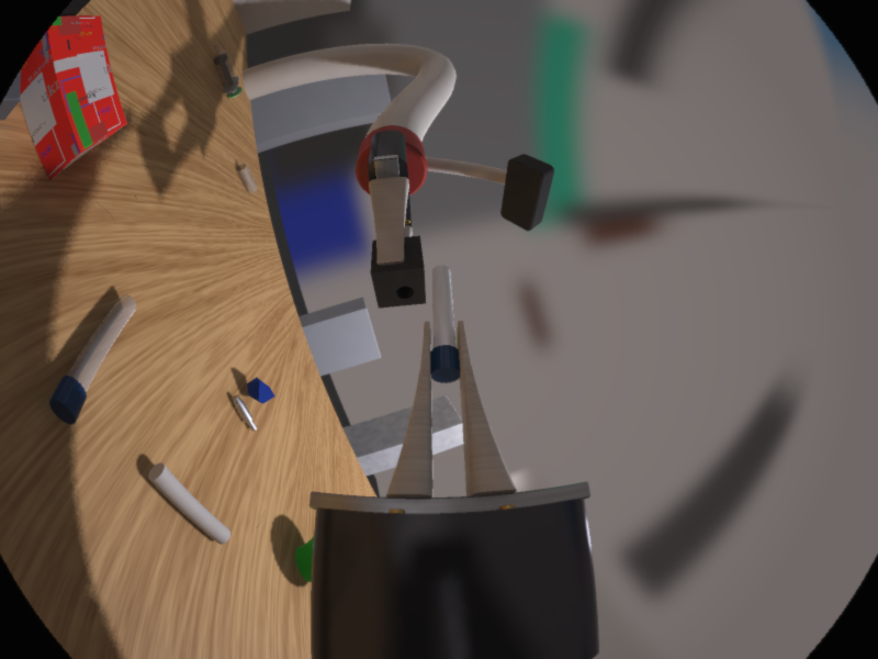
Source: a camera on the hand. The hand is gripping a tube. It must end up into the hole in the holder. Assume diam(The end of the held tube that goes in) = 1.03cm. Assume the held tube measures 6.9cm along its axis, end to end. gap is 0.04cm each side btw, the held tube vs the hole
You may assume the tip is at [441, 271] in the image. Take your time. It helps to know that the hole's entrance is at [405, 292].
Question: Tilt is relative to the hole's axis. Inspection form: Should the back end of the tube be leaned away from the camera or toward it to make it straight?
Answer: The back end should be leaned 3° away from the camera.
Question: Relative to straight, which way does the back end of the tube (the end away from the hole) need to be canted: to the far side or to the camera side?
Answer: Far side
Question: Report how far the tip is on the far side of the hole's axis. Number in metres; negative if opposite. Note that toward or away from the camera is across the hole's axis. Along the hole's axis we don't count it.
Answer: -0.0165
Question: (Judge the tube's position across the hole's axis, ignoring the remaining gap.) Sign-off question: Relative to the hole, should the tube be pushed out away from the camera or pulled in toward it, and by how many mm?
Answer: Out away from the camera, 16.5 mm
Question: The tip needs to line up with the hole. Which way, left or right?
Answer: Left
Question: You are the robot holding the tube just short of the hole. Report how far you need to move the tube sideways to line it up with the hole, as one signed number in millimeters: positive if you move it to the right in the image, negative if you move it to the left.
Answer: -22.8 mm
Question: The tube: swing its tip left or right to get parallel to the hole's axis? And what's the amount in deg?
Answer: Left, 5°
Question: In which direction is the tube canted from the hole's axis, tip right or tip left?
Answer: Right
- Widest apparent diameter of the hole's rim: 18 px
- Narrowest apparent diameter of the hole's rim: 12 px
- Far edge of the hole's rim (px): [406, 298]
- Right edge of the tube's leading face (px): [449, 270]
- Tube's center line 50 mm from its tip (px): [444, 339]
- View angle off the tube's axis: 39°
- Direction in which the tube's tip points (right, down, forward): [-0.02, -0.76, 0.65]
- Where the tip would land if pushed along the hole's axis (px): [440, 268]
